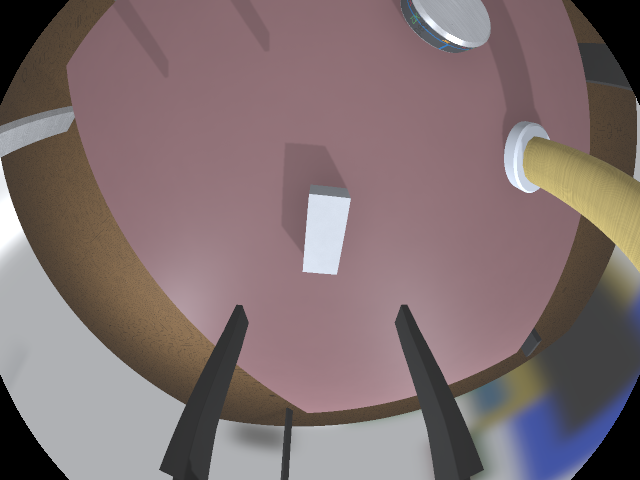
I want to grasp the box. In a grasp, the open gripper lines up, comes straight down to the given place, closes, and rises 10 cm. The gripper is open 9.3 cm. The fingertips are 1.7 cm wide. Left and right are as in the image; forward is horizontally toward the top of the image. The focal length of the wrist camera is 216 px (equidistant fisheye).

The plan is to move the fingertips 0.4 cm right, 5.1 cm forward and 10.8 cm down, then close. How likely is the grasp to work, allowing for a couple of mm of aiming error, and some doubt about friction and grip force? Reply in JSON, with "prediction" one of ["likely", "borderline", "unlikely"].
{"prediction": "unlikely"}

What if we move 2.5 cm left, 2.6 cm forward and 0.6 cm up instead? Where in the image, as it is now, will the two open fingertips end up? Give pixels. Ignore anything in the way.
(192, 287) and (365, 293)

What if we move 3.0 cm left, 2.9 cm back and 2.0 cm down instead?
(225, 315) and (343, 320)

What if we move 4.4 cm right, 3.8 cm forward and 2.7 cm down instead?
(317, 239) and (457, 238)

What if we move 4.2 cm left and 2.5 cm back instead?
(203, 330) and (328, 340)
